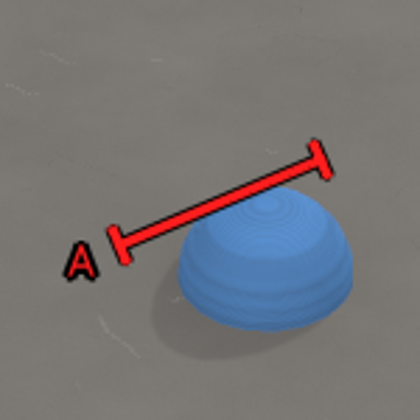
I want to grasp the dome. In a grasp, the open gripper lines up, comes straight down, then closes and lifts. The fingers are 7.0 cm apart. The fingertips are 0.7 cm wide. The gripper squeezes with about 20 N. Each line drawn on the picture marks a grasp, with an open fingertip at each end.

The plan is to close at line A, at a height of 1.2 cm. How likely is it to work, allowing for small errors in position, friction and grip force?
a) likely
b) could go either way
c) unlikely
c
